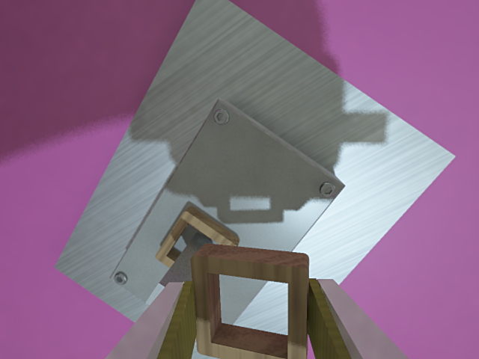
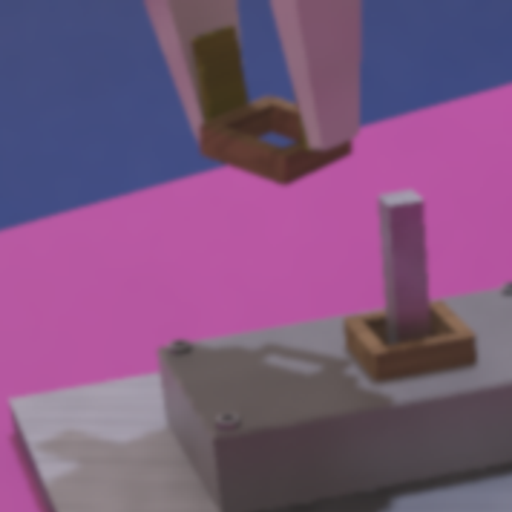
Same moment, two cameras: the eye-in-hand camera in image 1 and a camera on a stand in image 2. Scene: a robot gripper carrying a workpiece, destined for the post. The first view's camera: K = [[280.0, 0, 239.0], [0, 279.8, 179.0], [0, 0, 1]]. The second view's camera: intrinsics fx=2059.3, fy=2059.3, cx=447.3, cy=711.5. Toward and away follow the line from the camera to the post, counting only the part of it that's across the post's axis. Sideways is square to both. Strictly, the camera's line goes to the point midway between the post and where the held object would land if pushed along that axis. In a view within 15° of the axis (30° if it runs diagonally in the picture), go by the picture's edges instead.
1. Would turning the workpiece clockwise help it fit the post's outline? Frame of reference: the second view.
Yes.
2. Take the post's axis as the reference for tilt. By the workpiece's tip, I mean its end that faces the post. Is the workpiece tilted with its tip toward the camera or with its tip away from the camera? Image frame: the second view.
It's tilted 6° with its tip away from the camera.
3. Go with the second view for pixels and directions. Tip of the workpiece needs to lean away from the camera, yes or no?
No
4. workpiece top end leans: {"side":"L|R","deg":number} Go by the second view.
{"side":"R","deg":6}
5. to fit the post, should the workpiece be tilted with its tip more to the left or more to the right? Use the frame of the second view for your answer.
right
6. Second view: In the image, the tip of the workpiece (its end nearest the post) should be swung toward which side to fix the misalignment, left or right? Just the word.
right
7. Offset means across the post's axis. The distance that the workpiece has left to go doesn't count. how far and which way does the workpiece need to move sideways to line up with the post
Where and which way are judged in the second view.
30.4 mm right
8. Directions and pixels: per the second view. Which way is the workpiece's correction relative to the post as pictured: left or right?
Right
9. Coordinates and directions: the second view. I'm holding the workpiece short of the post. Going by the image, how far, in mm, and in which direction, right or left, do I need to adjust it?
30.4 mm, right
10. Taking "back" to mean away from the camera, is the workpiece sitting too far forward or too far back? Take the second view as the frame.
too far back
